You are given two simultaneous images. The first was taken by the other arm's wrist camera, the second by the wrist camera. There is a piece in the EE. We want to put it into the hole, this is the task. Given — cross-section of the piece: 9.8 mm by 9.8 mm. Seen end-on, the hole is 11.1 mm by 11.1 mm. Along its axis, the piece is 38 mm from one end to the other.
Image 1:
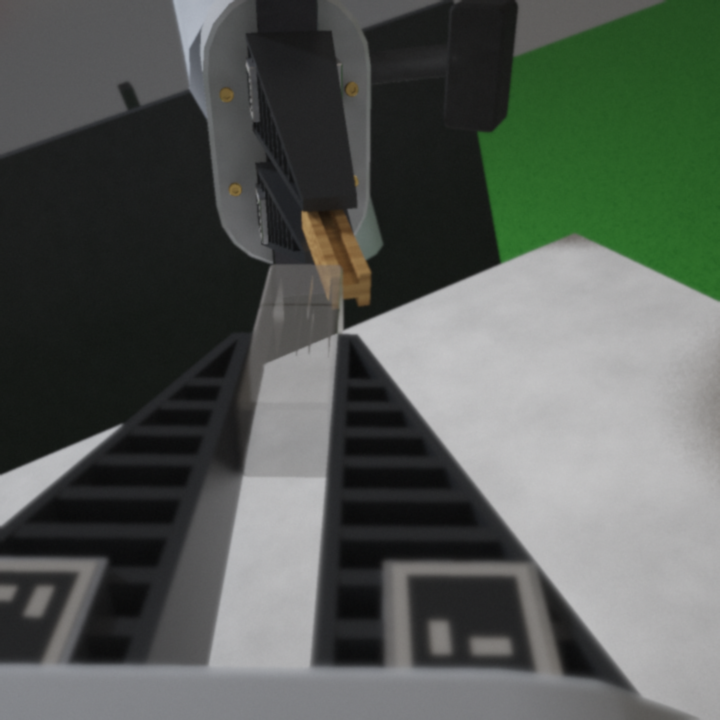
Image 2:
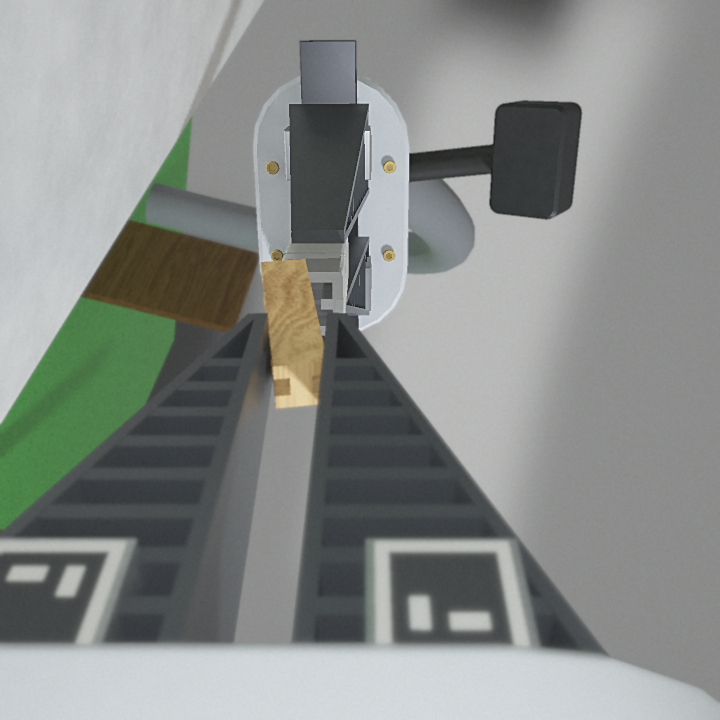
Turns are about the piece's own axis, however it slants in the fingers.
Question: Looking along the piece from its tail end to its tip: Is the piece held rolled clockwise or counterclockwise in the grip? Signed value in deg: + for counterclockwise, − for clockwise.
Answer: -1
